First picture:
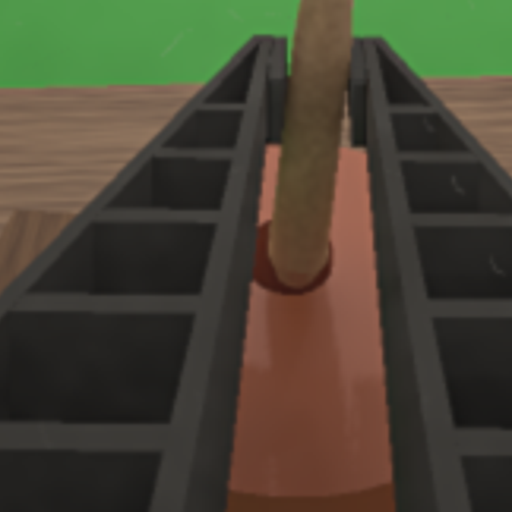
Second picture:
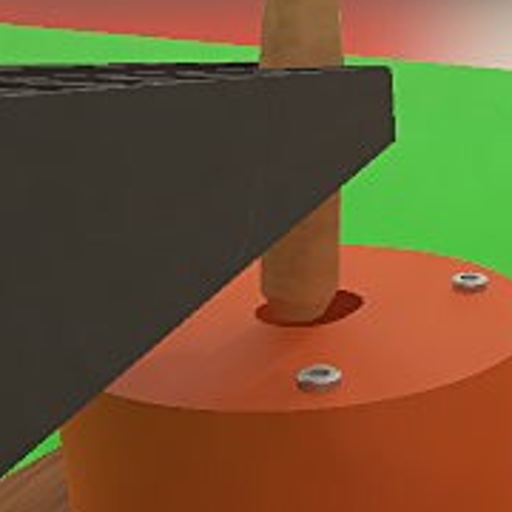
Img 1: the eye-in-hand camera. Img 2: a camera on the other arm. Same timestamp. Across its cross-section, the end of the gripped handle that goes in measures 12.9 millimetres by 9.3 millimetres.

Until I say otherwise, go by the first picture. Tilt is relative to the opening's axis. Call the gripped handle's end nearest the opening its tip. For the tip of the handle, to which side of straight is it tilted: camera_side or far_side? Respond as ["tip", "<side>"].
["tip", "camera_side"]
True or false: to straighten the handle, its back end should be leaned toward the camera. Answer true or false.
true
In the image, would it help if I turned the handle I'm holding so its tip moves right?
Yes
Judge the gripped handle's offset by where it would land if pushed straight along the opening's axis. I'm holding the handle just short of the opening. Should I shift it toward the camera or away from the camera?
I should shift it away from the camera.
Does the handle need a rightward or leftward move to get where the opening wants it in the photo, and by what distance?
Leftward, 1 mm
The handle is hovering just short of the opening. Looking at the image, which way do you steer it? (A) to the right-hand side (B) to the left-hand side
B
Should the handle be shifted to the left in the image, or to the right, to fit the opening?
It should be shifted to the left.
